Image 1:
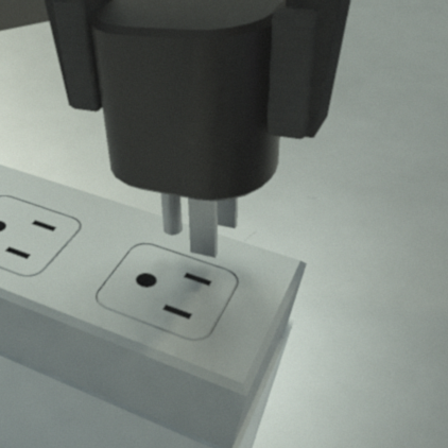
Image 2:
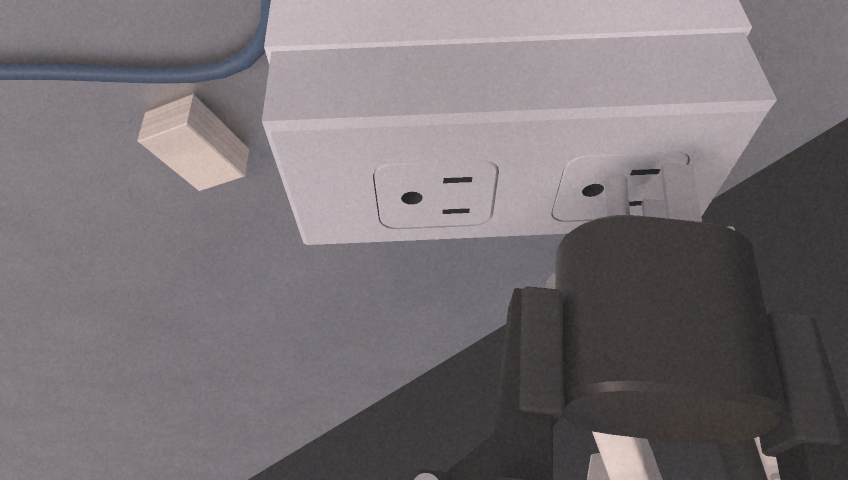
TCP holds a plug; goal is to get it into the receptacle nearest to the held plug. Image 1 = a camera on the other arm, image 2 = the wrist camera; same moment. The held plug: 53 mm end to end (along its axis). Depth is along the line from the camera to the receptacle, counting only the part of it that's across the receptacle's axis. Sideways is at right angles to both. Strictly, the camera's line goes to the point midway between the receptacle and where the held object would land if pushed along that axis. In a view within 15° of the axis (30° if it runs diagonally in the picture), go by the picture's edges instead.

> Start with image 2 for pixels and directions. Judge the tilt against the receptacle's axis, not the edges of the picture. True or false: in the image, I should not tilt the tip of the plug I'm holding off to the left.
False

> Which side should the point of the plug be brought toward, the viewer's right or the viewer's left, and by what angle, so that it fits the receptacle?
The viewer's left, 8°

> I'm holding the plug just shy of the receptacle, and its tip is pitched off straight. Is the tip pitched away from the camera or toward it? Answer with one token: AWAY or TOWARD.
AWAY

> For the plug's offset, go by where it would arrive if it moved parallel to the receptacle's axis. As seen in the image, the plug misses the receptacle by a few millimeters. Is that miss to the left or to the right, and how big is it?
To the right, 6 mm

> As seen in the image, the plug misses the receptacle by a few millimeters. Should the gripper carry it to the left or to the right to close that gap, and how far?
To the left, 6 mm

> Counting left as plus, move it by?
6 mm

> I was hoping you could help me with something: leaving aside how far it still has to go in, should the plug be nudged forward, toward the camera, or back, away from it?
back
